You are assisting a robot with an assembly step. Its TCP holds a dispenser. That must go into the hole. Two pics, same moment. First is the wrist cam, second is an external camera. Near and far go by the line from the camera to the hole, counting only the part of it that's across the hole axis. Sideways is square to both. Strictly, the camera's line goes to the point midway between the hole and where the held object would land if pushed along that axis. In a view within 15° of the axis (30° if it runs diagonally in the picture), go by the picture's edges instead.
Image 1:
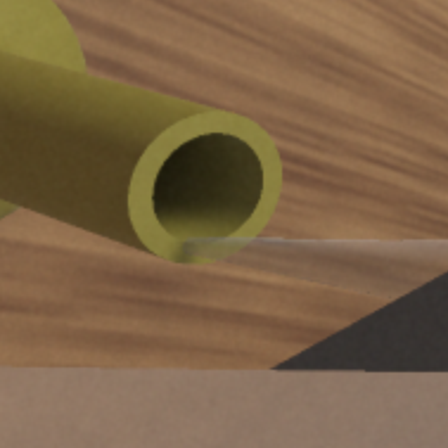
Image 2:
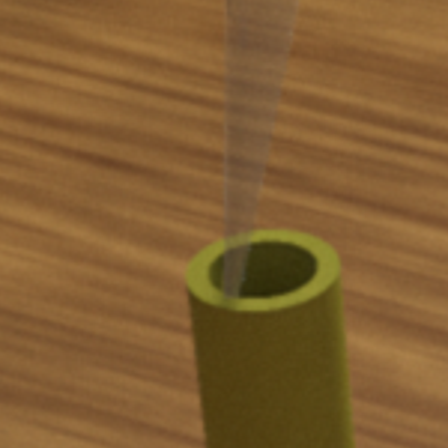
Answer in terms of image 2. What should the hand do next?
Tilt the dispenser's tail end 10.5° left and 3.8° closer to the camera, pivoting on its leading end. Shift the dispenser 4 mm right and 6 mm farther from the camera. Then push it straight in.
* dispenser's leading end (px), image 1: (190, 245)
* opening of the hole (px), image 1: (210, 188)
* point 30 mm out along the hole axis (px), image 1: (388, 244)
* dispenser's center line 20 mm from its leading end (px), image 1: (327, 261)
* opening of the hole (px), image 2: (263, 269)
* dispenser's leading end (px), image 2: (231, 295)
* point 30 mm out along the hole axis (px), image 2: (242, 58)
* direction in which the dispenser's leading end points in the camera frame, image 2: [-0.16, 0.89, 0.42]
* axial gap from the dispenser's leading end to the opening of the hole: 0 mm
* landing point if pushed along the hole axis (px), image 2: (231, 297)
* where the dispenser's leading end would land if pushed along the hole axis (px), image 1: (188, 245)
